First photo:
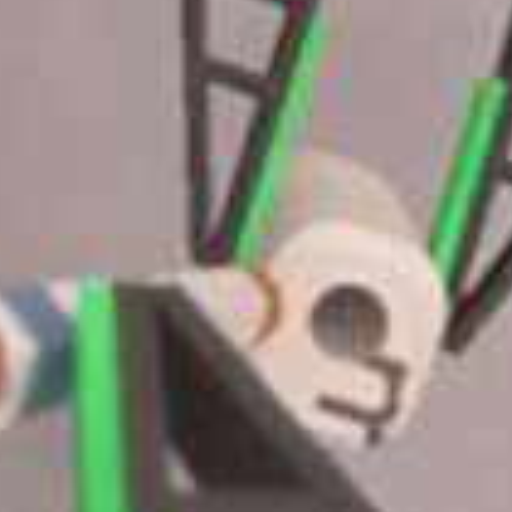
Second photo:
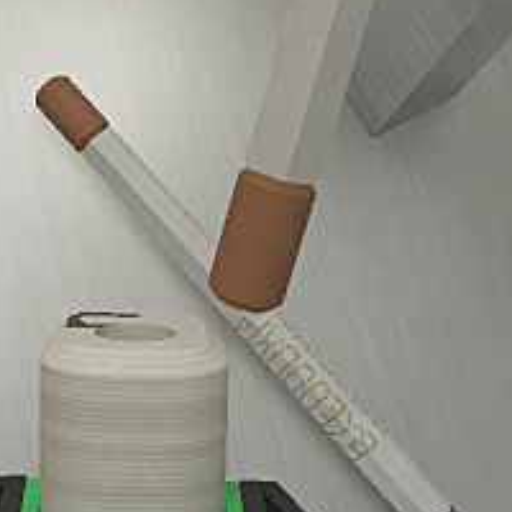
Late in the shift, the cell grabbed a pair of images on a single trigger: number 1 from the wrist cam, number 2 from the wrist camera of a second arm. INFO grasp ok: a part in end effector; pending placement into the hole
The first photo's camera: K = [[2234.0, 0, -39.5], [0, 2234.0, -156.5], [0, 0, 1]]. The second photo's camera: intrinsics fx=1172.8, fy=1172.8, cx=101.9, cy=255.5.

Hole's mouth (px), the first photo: (349, 323)
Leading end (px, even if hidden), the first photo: (246, 305)
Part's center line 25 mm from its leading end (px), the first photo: (207, 313)
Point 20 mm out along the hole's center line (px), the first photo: (370, 385)
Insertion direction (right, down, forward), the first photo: [0.08, -0.05, 1.00]
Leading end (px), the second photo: (242, 301)
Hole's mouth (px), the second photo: (135, 332)
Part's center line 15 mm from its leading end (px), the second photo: (288, 147)
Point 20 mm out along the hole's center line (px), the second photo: (138, 115)
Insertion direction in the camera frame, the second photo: [-0.01, 0.99, 0.15]
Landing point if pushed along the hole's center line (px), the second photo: (241, 332)
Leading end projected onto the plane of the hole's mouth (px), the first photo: (244, 297)
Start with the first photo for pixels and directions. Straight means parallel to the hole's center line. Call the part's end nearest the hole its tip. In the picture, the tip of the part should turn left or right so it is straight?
left
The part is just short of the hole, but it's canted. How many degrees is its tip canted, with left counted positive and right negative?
-10°
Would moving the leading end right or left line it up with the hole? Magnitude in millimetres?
10 mm right
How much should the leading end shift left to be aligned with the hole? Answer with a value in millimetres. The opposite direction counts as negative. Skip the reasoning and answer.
-10
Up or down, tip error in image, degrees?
Down 13°
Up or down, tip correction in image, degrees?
Up 13°
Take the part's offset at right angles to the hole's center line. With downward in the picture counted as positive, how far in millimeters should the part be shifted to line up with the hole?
+2 mm
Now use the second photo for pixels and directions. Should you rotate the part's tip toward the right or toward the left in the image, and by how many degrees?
Toward the right, 14°
